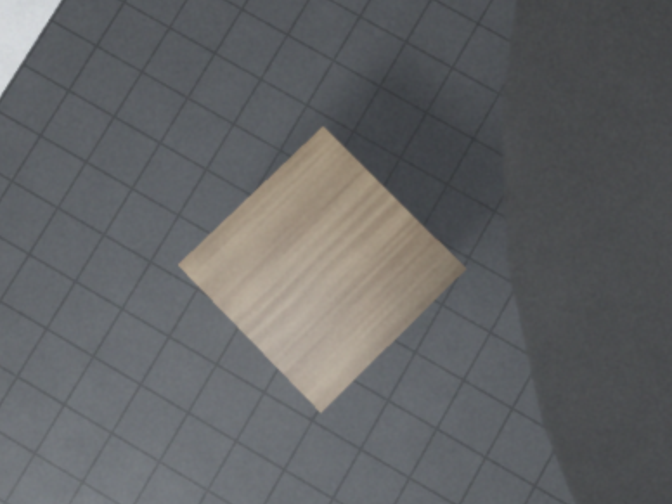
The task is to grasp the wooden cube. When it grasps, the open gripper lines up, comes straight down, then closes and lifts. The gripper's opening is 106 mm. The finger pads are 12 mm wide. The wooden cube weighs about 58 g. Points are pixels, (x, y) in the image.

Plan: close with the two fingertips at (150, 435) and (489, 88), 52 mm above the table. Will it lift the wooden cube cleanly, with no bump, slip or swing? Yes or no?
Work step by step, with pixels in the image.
Way in: clear.
Between the pads: nothing. They close 6 mm short of it.
Answer: No
